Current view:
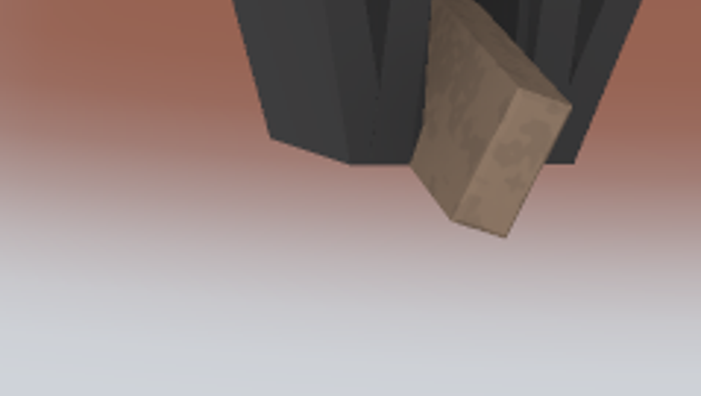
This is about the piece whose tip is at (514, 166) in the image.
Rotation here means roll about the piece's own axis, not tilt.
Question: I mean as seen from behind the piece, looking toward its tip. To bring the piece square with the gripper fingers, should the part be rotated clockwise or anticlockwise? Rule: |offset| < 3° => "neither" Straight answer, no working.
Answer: clockwise
